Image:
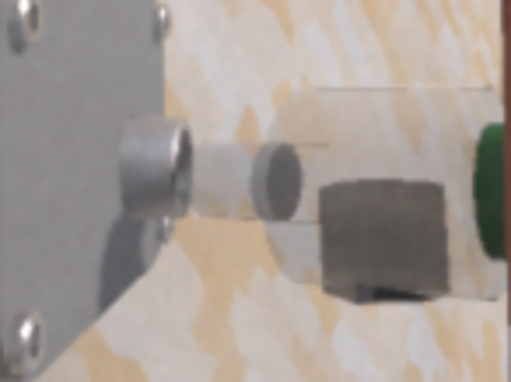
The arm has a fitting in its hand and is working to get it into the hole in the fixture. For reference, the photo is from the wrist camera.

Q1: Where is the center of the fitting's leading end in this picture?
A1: x=204, y=179
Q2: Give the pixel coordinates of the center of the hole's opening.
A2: x=185, y=167
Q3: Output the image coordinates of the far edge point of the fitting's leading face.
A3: x=222, y=179
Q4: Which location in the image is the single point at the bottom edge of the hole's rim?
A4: x=185, y=206
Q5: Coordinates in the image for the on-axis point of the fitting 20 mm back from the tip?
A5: x=325, y=184
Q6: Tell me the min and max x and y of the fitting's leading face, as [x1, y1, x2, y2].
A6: [184, 143, 222, 215]
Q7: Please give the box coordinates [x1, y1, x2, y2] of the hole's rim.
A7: [177, 128, 193, 206]
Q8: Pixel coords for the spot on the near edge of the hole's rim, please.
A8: x=177, y=167
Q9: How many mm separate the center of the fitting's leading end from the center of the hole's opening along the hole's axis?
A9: 4 mm
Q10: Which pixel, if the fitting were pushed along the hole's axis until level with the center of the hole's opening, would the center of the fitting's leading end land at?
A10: x=180, y=179
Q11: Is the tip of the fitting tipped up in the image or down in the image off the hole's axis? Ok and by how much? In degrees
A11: 2° up
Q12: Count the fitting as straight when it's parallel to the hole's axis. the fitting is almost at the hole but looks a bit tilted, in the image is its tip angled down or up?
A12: its tip is angled up.
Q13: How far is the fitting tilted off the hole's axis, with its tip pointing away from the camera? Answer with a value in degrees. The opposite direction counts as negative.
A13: +21
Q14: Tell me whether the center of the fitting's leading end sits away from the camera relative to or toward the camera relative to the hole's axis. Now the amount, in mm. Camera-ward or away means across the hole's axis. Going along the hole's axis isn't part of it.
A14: Hard to tell from this view: probably between 8 mm toward and 3 mm away. A closer look or another angle would help.
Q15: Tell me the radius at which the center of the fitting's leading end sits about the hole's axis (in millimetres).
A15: 4
